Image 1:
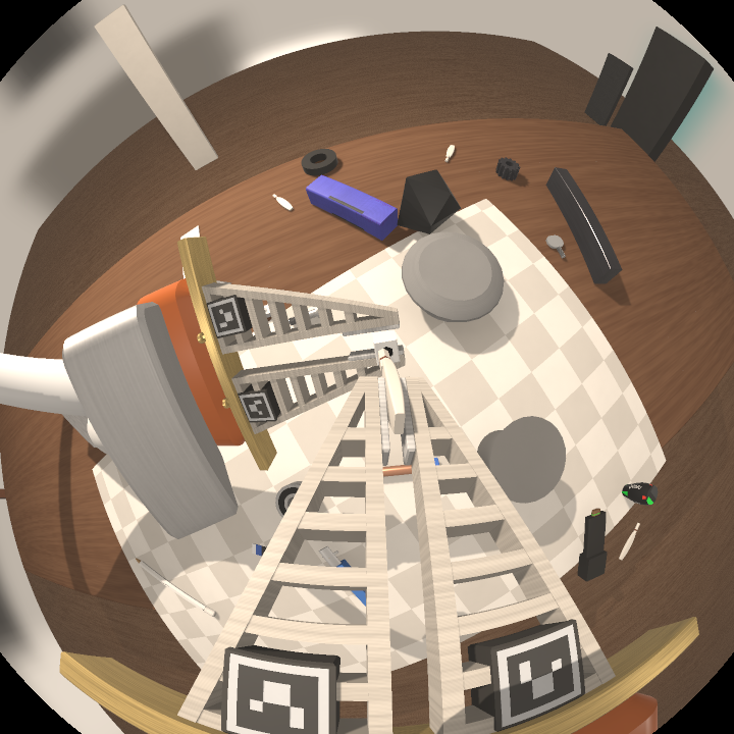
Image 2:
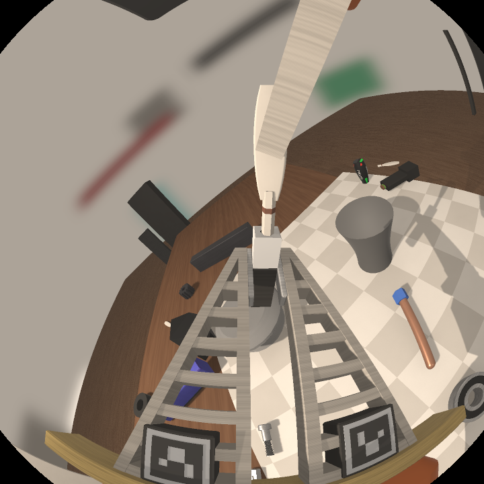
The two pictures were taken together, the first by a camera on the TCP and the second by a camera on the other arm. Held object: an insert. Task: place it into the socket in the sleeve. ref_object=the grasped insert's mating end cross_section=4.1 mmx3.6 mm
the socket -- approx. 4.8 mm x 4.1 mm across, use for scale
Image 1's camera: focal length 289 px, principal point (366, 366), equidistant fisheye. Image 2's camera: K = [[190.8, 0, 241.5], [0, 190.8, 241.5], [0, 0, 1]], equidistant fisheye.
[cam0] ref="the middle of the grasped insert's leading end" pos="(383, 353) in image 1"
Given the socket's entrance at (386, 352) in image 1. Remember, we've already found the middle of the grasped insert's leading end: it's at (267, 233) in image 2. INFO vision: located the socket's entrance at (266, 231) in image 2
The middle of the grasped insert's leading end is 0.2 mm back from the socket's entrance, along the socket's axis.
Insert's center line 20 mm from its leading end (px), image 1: (388, 376)
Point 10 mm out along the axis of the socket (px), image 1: (388, 363)
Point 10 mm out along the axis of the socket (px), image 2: (269, 204)
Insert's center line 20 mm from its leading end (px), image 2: (270, 173)
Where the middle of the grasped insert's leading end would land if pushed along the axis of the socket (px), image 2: (267, 233)
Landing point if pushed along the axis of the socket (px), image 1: (383, 353)
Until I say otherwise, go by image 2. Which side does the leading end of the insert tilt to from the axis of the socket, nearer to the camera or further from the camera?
Nearer
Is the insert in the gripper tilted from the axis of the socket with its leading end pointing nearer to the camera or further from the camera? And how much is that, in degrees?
2 degrees nearer
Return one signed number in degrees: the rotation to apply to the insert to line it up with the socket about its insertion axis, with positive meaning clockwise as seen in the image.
-12
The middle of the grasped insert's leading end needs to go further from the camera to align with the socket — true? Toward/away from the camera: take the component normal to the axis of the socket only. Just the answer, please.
Yes
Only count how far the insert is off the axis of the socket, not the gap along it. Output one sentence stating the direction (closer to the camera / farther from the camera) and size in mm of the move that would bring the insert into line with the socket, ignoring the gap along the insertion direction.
Move it 1.4 mm farther from the camera.
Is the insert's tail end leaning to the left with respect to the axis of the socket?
Yes
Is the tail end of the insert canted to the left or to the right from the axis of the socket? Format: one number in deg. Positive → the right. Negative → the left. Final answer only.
-2
